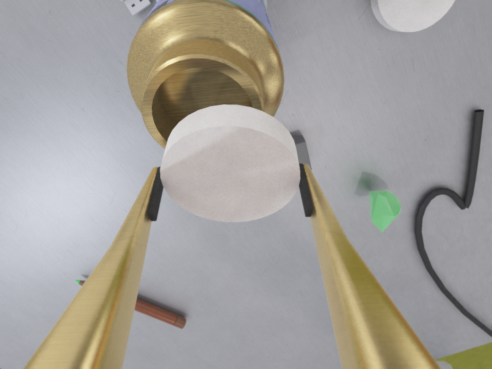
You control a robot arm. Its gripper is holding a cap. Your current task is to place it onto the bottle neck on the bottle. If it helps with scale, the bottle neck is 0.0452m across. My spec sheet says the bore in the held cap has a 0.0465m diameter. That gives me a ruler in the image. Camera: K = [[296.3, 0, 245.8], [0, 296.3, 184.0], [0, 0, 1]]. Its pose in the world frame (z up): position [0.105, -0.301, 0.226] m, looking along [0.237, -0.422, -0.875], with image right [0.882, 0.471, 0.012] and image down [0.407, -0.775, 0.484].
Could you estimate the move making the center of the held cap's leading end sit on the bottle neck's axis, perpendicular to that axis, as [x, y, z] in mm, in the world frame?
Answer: [-16.0, 9.0, 4.4]
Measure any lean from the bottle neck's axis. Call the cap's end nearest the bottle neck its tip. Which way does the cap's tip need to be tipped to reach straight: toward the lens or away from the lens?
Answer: Away from the lens, by 4°.
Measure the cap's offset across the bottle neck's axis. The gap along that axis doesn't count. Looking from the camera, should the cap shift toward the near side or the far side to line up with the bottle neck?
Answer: Near side
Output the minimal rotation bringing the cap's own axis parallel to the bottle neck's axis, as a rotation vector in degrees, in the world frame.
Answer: [-4, 0, 1]
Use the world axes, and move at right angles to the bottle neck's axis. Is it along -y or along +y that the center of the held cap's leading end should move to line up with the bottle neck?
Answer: +y
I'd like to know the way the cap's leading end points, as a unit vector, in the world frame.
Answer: [-0.14, 0.29, -0.95]
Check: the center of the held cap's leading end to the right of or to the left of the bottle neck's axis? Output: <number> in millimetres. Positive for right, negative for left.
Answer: 11.5
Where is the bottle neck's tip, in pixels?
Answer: [203, 117]
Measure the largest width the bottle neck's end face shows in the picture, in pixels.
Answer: 121 px
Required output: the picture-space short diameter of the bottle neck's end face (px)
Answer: 103 px
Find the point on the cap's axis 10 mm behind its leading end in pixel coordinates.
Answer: [230, 178]
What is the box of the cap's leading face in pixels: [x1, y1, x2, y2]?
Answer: [166, 104, 296, 200]
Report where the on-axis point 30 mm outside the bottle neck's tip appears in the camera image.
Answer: [196, 171]
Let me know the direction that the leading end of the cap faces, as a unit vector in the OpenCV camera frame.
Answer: [0.00, -0.74, 0.67]
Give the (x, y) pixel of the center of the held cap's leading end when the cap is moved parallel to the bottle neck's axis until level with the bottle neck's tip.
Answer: [231, 151]
